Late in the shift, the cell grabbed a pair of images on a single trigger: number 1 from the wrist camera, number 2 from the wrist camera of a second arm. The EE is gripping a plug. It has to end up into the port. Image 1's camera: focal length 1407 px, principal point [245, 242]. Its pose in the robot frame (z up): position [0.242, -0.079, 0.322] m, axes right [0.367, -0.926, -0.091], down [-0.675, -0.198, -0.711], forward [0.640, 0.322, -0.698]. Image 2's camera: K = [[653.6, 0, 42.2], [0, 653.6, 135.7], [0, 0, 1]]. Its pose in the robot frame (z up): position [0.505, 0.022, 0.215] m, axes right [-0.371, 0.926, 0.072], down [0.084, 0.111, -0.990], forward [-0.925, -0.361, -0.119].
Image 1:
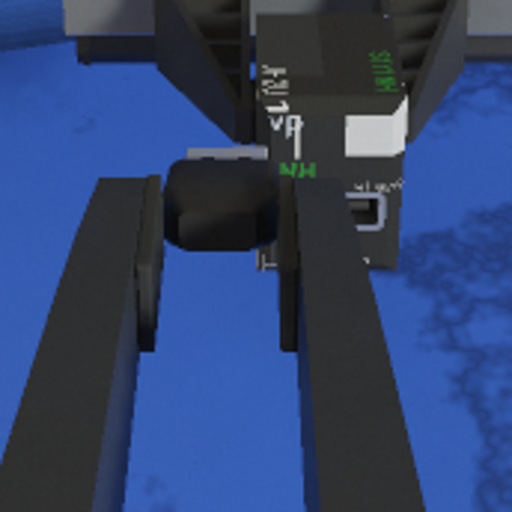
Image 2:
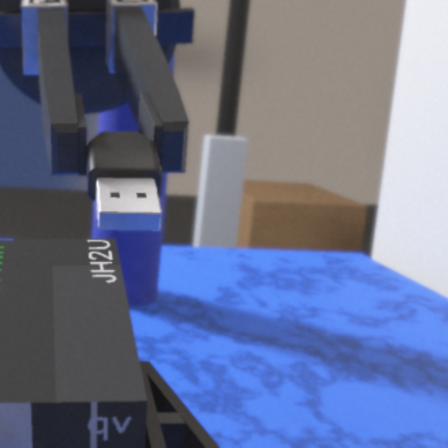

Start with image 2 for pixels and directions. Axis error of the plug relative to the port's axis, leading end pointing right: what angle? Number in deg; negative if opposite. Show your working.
Leading end at [129, 221]
30 mm back along its center line: [119, 142]
If it were straight, that would be at [114, 158]
The difference has a component of 6.1 px right
At about 4.27 px/mm, that's 6.1 / 4.27 = 1.4 mm
Its tail end leans asin(1.4 / 30) = 3° that way, so its leading end points left
Answer: -3
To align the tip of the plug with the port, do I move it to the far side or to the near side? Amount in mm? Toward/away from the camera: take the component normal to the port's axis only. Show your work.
Image 2: leading end at [129, 221], port at [39, 323]
Image 1: leading end at [228, 161], port at [339, 211]
Let g be the gap along the axis, d the offset away from image 2's camera, and s the offset to the right in image 2
s ≈ 19.2 mm
In image 2 it looks 19.0 mm out along the axis: 0.62 g - 0.78 d + 0.1 s = 19.0
In image 1 it looks -9.6 mm out along the axis: 0.47 g + 0.86 d - 0.21 s = -9.6
Solving: g = 11.5 mm, d = -12.8 mm
Answer: far side, 12.8 mm
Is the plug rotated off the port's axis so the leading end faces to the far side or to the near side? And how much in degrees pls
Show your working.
Leading end at [129, 221]
30 mm back along its center line: [119, 142]
If it were straight, that would be at [114, 158]
The difference has a component of 16.1 px to the near side
At about 3.89 px/mm, that's 16.1 / 3.89 = 4.1 mm
Its tail end leans asin(4.1 / 30) = 8° that way, so its leading end points to the far side
Answer: far side, 8 degrees
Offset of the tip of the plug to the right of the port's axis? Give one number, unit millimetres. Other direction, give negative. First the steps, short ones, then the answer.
Leading end at [129, 221], port at [39, 323]
Gap along the axis ≈ 11.5 mm
Pushed straight in, it lands at [138, 254]
Its miss has a component of 105.4 px right
Scale that way ≈ 5.5 px/mm
Offset = 105.4 / 5.5 = 19.2 mm
Answer: +19.2
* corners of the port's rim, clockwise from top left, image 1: [301, 197], [379, 197], [377, 225], [300, 225]
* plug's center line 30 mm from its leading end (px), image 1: [217, 231]
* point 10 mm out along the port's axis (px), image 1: [343, 241]
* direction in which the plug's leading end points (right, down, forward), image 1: [0.03, -0.36, 0.93]
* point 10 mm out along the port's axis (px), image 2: [39, 291]
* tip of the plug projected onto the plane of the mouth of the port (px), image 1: [228, 129]
